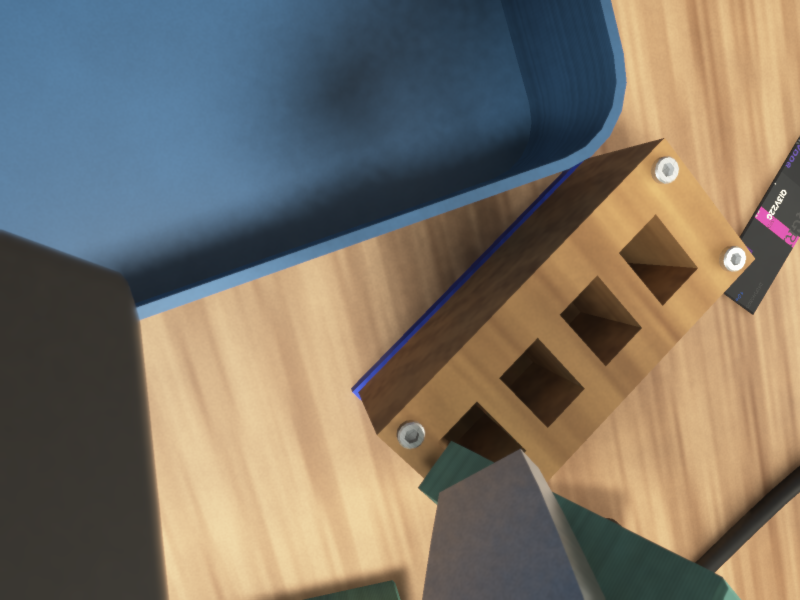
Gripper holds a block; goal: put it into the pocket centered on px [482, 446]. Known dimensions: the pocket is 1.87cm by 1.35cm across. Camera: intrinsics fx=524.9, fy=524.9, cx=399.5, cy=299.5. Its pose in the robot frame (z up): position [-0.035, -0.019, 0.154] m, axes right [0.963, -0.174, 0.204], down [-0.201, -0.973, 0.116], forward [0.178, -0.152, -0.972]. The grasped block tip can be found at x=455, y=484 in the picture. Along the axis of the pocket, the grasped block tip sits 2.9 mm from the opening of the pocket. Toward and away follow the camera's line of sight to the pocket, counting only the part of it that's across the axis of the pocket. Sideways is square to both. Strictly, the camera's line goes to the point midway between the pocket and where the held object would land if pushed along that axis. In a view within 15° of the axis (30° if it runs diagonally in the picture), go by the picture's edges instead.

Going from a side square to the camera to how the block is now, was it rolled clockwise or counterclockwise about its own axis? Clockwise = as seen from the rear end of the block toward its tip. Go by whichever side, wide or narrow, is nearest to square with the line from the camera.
clockwise
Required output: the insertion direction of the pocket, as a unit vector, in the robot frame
[0.00, 0.00, -1.00]
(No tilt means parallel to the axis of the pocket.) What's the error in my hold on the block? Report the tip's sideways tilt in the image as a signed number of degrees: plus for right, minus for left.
-16°
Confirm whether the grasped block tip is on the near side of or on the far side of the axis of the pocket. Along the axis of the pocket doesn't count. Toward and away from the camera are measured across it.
far side
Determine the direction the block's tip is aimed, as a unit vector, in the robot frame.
[-0.30, 0.00, -0.95]
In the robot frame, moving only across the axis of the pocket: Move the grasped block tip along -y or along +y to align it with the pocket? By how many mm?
6 mm +y
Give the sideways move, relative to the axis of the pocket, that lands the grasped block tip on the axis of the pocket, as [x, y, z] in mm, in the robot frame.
[8.8, 5.9, 0.0]
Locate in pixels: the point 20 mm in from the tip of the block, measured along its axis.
x=513, y=520
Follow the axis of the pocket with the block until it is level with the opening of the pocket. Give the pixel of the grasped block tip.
x=452, y=478
